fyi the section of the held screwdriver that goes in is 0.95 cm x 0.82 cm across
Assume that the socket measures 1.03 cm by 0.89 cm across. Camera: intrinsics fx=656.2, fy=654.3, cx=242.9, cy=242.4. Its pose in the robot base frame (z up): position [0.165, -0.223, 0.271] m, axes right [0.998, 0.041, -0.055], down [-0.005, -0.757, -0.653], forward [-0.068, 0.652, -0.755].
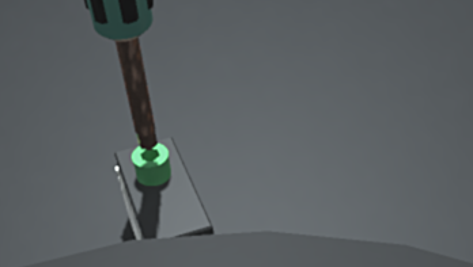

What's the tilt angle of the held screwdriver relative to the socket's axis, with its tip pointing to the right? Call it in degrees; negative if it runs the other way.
-0.4

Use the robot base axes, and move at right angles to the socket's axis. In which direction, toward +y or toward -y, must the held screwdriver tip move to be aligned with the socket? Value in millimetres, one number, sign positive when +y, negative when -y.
3.6

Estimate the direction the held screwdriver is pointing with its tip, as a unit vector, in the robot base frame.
[-0.03, 0.08, -1.00]

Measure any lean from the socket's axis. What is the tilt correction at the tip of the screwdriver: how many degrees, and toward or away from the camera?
4.8° toward the camera

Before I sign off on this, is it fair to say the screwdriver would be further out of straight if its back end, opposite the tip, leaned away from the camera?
No

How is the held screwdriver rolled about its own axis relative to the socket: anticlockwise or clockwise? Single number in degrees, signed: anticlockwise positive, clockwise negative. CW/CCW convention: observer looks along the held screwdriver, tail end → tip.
0.5

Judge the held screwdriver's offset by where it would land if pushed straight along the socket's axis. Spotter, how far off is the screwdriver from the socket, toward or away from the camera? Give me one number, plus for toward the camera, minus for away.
+3.8 mm

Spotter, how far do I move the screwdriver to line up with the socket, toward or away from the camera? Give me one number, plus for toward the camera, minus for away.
-3.8 mm
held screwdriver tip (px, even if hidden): [148, 144]
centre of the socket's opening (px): [150, 154]
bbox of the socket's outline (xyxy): [140, 148, 159, 161]
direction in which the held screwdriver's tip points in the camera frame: [0.03, 0.59, 0.81]
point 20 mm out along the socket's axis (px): [143, 122]
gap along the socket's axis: 9.6 mm
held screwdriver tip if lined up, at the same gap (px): [146, 139]
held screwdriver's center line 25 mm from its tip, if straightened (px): [138, 101]
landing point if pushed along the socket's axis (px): [151, 159]
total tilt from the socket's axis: 4.9°
